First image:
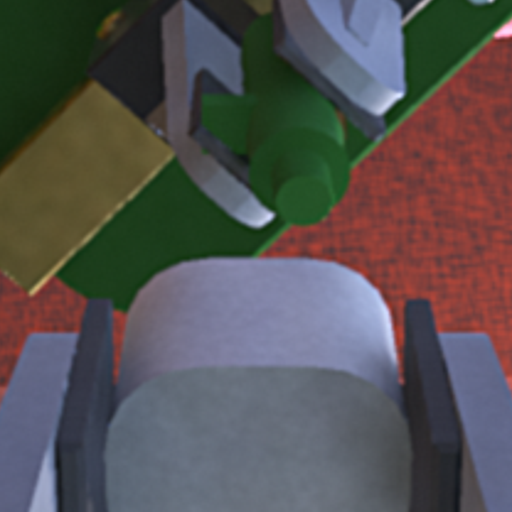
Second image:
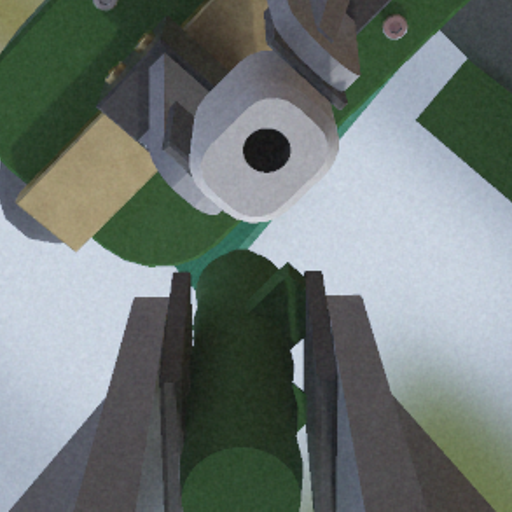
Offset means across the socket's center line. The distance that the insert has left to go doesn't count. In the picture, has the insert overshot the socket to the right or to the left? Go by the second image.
It has overshot to the left.
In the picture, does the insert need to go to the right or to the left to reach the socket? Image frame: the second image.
It needs to go to the right.
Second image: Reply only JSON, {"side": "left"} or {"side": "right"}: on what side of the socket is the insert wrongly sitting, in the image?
{"side": "left"}
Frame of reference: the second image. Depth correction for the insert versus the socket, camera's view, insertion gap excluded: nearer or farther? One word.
nearer
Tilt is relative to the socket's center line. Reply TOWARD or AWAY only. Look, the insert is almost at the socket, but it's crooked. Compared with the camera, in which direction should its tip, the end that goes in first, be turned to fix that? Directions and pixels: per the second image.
TOWARD
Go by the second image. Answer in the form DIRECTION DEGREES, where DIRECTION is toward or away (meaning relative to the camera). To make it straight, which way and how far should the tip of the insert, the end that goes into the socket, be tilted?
toward 3
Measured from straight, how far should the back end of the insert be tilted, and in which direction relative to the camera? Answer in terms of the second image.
3°, away from the camera
